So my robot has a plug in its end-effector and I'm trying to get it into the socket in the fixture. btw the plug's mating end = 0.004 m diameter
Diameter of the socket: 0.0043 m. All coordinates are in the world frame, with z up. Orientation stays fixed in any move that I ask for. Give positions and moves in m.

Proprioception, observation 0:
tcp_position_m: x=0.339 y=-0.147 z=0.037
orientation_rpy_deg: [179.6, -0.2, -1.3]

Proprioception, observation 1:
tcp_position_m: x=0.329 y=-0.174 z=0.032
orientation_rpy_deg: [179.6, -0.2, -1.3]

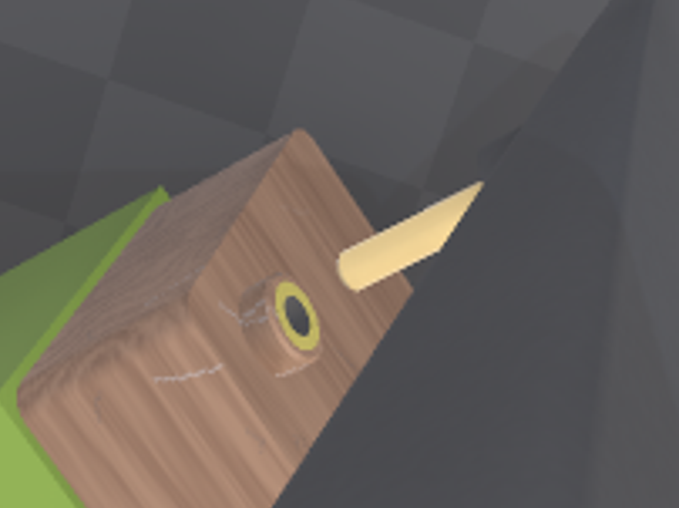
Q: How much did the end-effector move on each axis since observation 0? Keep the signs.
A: x=-0.010 y=-0.027 z=-0.005
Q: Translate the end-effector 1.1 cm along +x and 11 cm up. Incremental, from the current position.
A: x=0.011 y=0.000 z=0.110
